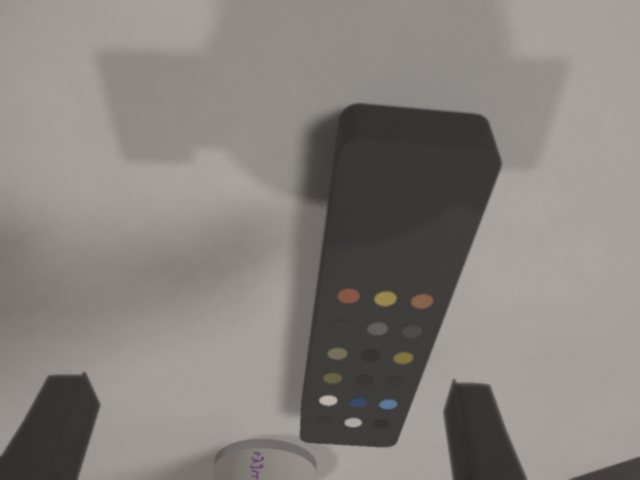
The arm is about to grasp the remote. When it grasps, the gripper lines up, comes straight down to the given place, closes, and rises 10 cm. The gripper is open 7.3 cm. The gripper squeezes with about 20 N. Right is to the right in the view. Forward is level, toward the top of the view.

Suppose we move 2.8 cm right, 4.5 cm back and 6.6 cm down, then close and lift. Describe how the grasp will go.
It's held firmly, and lifts cleanly.

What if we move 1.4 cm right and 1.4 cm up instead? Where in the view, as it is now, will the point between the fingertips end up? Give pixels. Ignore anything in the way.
(337, 459)

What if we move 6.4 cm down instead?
(287, 192)

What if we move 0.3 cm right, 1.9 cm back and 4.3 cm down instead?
(296, 291)

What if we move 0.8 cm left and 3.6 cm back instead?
(246, 470)

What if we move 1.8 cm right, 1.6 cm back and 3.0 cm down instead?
(350, 325)

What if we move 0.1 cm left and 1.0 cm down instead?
(268, 351)

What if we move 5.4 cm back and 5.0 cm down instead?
(291, 348)
